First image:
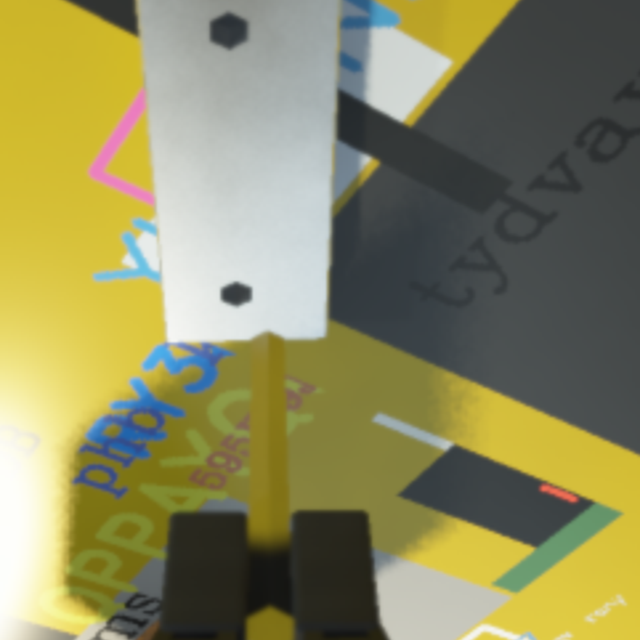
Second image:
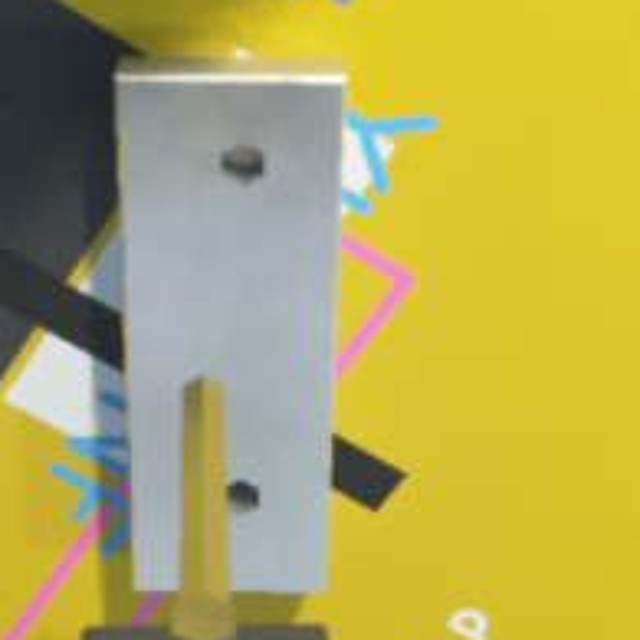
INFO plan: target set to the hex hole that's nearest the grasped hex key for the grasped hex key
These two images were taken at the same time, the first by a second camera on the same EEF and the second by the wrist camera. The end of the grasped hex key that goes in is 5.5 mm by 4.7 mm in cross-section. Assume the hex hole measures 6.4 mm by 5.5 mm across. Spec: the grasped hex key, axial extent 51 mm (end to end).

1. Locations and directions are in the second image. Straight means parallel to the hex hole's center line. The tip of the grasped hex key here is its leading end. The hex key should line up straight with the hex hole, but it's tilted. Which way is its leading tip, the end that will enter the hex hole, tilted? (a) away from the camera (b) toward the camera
b

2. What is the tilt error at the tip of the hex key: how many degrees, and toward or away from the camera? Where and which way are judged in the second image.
7° toward the camera

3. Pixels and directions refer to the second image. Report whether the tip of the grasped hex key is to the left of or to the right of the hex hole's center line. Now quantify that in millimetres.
4.2 mm left

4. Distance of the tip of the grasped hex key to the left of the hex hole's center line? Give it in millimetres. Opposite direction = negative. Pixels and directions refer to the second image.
+4.2

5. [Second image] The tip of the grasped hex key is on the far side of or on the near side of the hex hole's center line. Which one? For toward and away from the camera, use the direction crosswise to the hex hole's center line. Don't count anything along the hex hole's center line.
Far side

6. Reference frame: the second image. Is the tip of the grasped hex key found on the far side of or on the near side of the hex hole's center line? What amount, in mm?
16.9 mm to the far side
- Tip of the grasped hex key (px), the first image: (267, 343)
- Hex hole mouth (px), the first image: (236, 294)
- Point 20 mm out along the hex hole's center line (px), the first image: (237, 382)
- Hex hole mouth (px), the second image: (243, 164)
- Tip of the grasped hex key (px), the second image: (202, 393)
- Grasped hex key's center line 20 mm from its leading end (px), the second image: (203, 518)
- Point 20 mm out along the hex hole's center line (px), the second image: (243, 230)
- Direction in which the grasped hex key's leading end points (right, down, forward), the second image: [-0.01, -0.50, 0.87]
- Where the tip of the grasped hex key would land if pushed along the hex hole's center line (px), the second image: (208, 281)
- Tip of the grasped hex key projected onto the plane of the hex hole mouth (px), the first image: (261, 218)

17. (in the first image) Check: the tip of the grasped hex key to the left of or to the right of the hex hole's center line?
Right

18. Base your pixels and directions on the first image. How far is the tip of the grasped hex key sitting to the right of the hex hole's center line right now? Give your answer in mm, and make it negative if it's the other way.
+4.7
